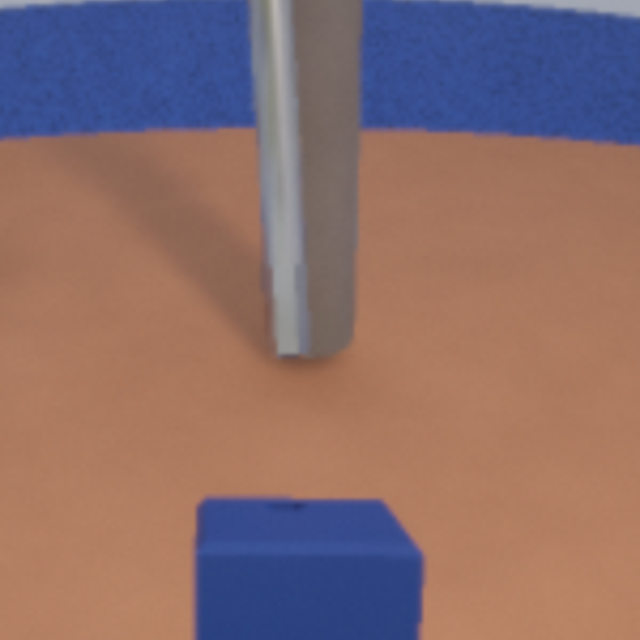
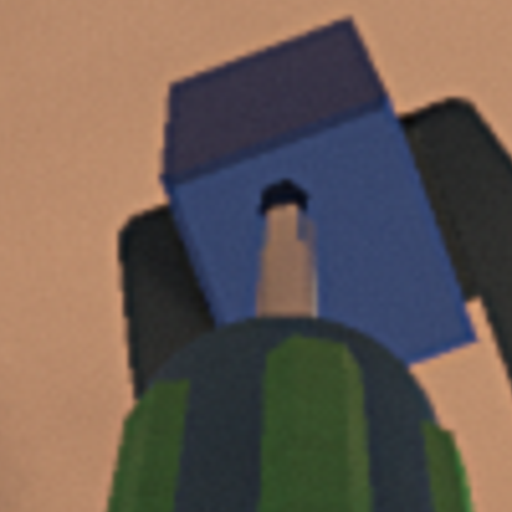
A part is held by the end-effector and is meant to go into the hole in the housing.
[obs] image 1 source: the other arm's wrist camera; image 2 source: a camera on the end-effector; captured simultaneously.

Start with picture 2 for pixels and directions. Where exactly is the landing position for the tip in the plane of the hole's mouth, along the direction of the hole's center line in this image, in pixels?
(280, 187)

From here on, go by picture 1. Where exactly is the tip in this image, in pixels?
(289, 355)

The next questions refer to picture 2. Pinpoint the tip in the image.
(287, 228)

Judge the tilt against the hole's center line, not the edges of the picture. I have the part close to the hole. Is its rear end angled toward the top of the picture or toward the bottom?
Bottom

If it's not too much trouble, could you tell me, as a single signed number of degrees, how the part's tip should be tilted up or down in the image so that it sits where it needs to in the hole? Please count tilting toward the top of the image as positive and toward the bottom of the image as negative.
-4°

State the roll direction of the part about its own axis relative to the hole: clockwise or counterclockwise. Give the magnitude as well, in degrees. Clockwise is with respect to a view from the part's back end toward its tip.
8° clockwise

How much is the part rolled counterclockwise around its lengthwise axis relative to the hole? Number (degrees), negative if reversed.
-8

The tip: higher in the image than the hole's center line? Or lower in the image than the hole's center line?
Higher

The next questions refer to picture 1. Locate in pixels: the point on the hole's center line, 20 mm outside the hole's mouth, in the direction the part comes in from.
(287, 325)

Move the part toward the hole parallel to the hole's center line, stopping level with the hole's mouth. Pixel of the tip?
(287, 503)

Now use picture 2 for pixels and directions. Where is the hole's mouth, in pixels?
(283, 204)

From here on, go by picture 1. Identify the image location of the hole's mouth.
(285, 506)

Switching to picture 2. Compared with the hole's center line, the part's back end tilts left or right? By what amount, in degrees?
2° left

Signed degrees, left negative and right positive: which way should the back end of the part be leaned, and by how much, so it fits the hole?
+2°

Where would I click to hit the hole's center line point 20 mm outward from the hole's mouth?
(292, 256)

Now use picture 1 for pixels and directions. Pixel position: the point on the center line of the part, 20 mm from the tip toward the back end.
(280, 173)

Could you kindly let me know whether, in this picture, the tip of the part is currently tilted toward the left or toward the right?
The tip is tilted toward the right.
